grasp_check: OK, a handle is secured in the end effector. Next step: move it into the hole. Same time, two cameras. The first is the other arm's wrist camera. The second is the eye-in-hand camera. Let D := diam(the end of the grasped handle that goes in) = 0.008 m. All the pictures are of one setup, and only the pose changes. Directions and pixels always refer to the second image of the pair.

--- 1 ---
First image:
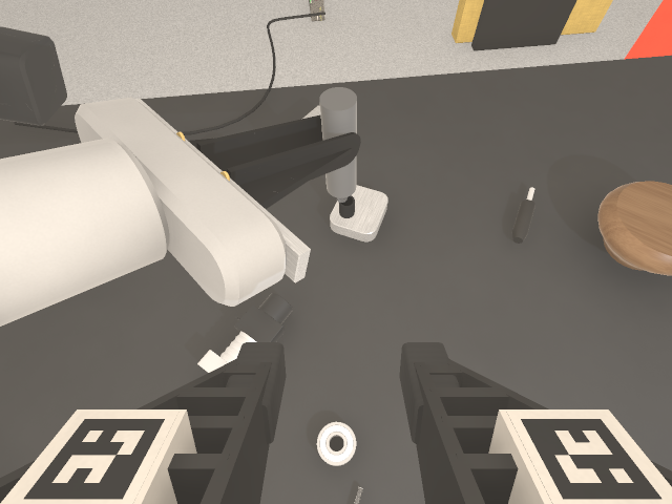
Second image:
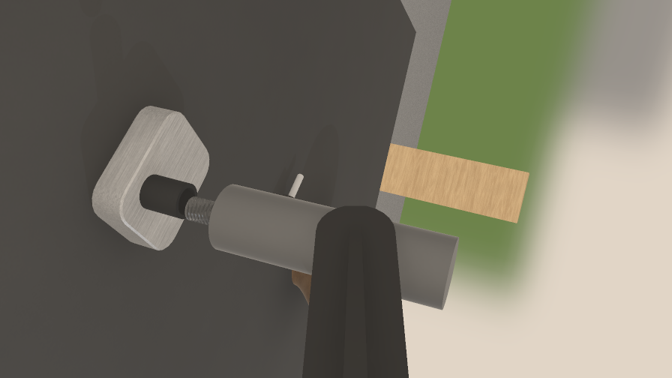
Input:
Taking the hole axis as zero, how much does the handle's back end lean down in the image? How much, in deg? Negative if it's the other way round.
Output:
-1

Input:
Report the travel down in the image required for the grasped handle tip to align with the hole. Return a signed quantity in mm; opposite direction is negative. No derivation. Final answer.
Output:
-1.7

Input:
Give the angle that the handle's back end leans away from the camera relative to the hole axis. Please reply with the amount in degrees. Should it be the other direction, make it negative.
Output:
-1
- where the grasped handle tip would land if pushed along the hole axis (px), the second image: (179,204)
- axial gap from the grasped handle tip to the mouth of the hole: 4.4 mm

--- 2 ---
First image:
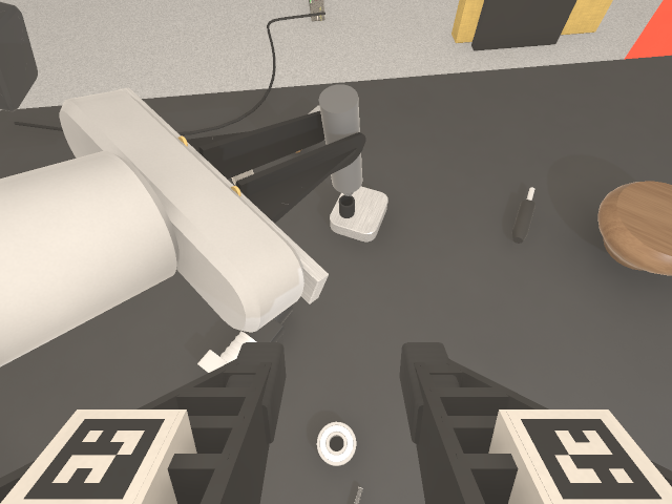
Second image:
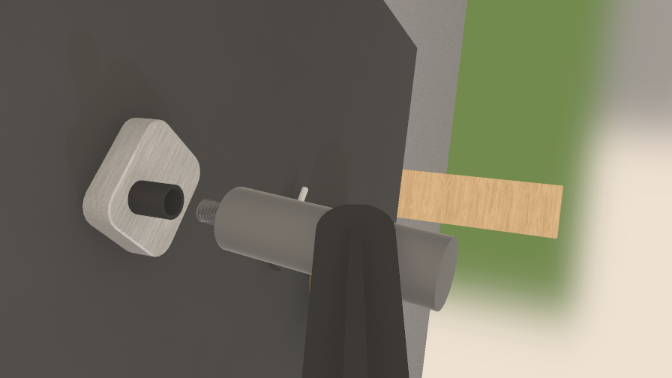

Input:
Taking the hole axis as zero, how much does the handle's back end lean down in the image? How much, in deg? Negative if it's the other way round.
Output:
5

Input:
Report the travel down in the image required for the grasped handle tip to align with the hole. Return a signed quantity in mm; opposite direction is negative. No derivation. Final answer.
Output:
-1.2

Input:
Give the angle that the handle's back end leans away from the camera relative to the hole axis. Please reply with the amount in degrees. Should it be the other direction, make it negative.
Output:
-4
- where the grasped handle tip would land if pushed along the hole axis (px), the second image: (174,206)
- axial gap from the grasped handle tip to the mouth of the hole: 11.6 mm

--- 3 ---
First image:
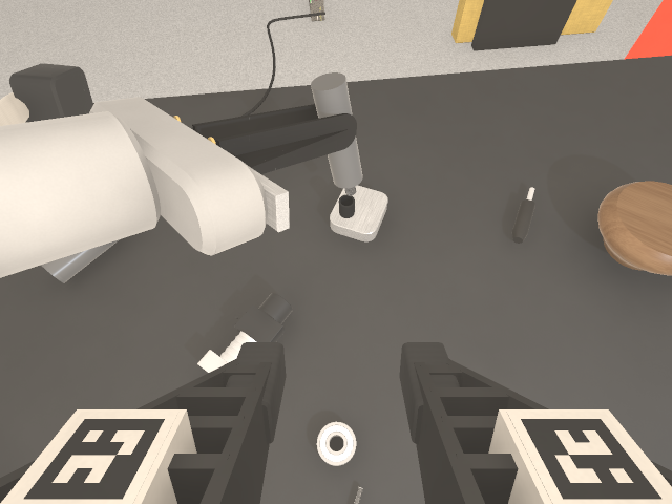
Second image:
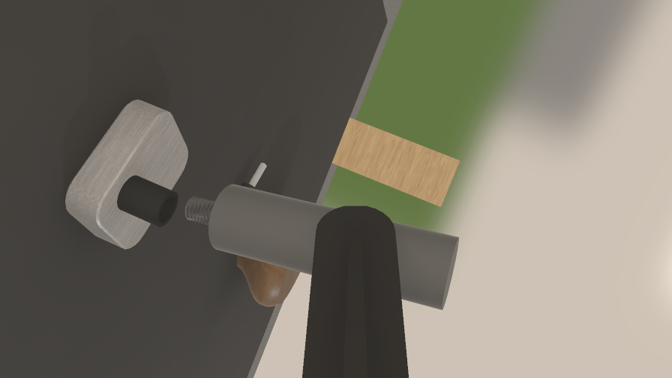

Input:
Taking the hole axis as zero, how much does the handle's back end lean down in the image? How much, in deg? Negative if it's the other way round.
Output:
-8

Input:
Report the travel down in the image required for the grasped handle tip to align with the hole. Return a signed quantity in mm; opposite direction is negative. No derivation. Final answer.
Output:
3.3

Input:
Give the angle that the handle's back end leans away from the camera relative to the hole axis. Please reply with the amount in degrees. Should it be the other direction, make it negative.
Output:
-10
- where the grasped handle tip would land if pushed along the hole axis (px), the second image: (175,201)
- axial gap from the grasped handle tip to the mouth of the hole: 5.8 mm
